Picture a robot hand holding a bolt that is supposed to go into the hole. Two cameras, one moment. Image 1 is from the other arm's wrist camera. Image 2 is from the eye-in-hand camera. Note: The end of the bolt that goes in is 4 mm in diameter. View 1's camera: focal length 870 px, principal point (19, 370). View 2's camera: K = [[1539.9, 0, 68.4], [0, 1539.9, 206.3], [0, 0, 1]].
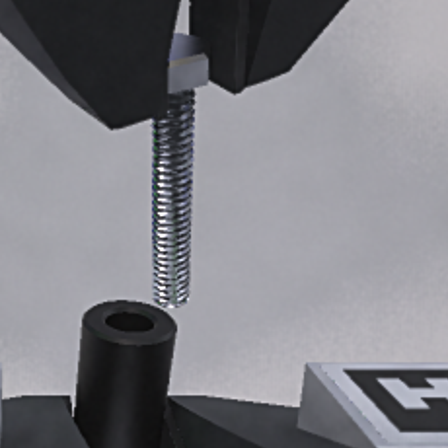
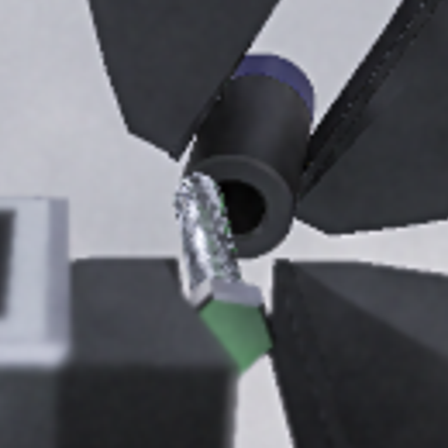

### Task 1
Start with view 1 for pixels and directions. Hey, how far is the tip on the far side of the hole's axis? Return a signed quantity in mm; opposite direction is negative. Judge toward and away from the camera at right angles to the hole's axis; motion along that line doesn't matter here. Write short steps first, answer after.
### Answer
View 1: tip at (170, 297), hole at (129, 319)
View 2: tip at (197, 194), hole at (233, 210)
Let g be the gap along the axis, d the offset away from view 1's camera, and s the offset to the right in view 1
s ≈ 4.1 mm
In view 1 it looks 2.8 mm out along the axis: 0.9 g + 0.44 d - 0.01 s = 2.8
In view 2 it looks -0.5 mm out along the axis: 0.48 g + 0.79 d - 0.38 s = -0.5
Solving: g = 3.6 mm, d = -0.8 mm
Answer: -0.8
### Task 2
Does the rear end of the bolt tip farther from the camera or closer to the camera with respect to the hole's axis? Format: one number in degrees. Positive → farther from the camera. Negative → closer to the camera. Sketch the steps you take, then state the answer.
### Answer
If it were straight, the bolt would be seen about 65° from end-on
It's seen about 53° from end-on
Its rear end leans 65 - 53 = 12° closer to the camera, so its tip points farther from the camera
Answer: -12
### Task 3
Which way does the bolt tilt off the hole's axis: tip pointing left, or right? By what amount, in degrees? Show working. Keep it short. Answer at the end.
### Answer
Tip at (170, 297)
20 mm back along its center line: (172, 124)
If it were straight, that would be at (197, 109)
The difference has a component of 23.0 px left
At about 10.74 px/mm, that's 23.0 / 10.74 = 2.1 mm
Its rear end leans asin(2.1 / 20) = 6° that way, so its tip points right
Answer: 6 degrees right
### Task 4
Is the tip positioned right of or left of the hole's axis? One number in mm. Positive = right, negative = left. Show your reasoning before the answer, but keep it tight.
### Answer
Tip at (170, 297), hole at (129, 319)
Gap along the axis ≈ 3.6 mm
Pushed straight in, it lands at (166, 327)
Its miss has a component of 37.6 px right
Scale that way ≈ 9.14 px/mm
Offset = 37.6 / 9.14 = 4.1 mm
Answer: +4.1
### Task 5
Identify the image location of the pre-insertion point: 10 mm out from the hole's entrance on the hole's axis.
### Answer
(139, 234)
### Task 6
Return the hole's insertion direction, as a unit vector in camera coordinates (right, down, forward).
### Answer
[-0.04, 0.86, 0.50]
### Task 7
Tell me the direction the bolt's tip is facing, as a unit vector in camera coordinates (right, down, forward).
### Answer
[0.11, 0.75, 0.66]
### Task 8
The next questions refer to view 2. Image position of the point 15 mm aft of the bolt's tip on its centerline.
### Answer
(212, 265)
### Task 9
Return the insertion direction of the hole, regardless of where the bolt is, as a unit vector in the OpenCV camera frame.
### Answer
[0.22, -0.46, 0.86]
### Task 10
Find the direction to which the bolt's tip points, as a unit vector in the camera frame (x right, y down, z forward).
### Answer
[0.00, -0.37, 0.93]
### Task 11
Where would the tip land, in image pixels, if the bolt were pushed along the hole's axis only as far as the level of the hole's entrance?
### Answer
(203, 175)
